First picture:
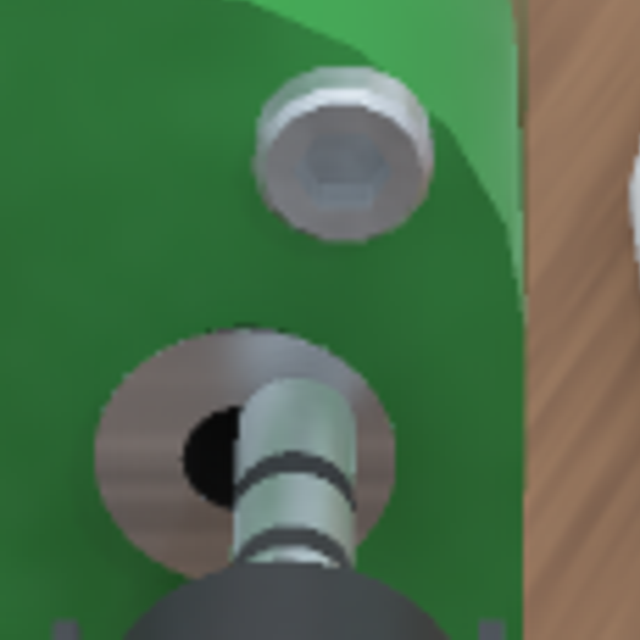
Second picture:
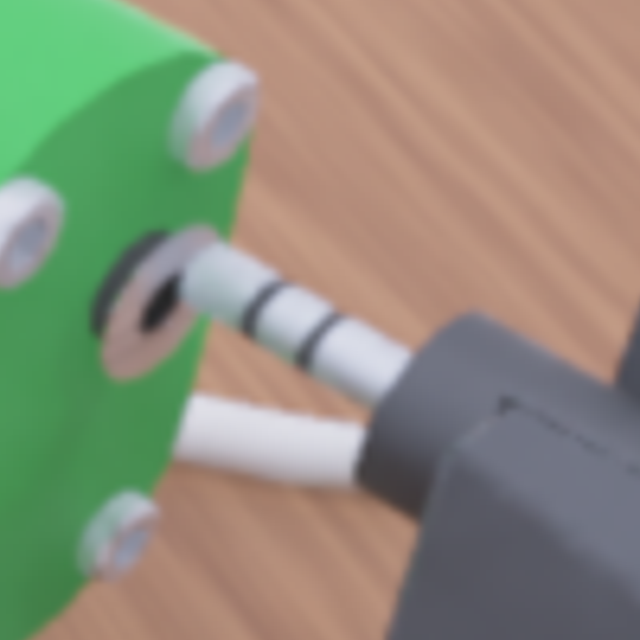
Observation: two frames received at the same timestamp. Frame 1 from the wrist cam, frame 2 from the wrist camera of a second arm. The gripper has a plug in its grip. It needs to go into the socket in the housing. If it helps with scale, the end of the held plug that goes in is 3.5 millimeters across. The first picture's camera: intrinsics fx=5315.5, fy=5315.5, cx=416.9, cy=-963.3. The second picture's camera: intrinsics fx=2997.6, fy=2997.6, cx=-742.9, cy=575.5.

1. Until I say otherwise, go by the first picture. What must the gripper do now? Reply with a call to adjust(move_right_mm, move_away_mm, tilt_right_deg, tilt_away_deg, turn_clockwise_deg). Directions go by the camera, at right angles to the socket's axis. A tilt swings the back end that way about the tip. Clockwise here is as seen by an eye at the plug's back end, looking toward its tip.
adjust(-1.5, 1.9, 0, 0, 0)
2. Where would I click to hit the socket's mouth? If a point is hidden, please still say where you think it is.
x=245, y=458
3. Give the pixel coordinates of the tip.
x=297, y=417
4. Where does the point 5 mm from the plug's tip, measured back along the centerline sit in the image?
x=293, y=519
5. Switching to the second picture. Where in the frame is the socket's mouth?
x=162, y=303
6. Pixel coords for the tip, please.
x=195, y=268
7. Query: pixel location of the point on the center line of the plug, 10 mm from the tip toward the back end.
x=355, y=362
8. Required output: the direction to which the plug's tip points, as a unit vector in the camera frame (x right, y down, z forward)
[-0.62, -0.53, 0.58]
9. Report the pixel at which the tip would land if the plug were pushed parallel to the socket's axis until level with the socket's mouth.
x=188, y=263
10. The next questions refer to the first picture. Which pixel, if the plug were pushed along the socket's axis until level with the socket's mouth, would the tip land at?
x=297, y=408
